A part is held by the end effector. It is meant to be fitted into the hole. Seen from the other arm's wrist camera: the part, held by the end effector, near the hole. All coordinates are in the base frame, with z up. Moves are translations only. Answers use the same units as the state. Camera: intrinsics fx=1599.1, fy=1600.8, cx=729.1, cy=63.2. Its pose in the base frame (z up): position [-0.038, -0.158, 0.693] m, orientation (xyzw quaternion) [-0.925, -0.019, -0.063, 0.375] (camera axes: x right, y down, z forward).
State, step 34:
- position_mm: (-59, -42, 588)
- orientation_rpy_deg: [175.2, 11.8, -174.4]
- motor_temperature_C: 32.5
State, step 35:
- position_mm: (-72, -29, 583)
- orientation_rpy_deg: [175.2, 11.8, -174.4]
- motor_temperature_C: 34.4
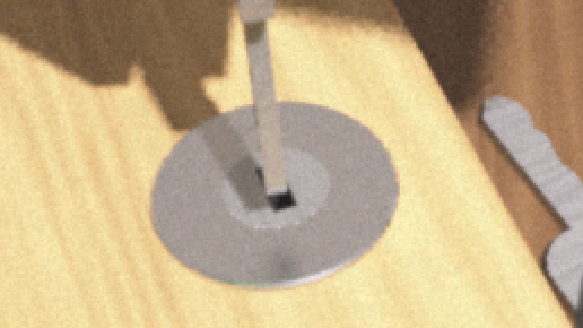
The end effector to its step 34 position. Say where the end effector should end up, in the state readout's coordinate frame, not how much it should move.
(-59, -42, 588)
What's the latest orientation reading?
[175.2, 11.8, -174.4]
